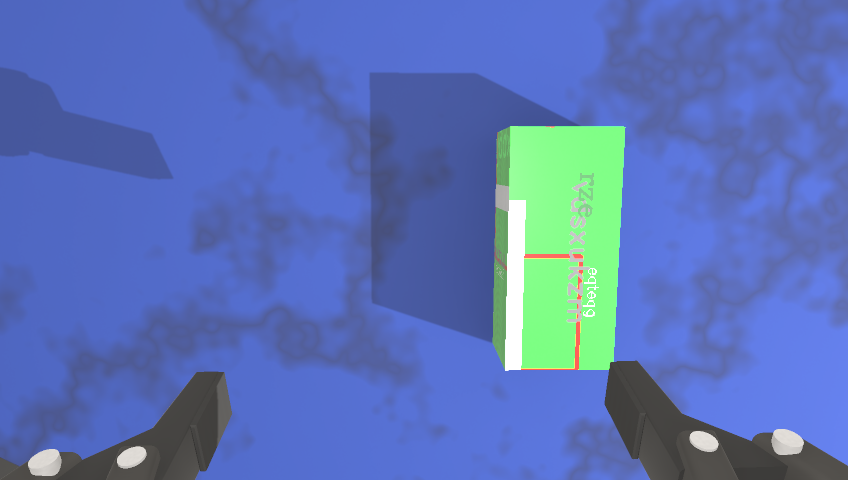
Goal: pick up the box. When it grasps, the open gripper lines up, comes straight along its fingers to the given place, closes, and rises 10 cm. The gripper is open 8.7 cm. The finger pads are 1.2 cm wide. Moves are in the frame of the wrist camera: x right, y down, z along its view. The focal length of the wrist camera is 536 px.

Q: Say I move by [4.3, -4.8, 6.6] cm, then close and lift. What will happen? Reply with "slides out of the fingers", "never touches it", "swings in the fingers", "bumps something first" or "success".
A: success
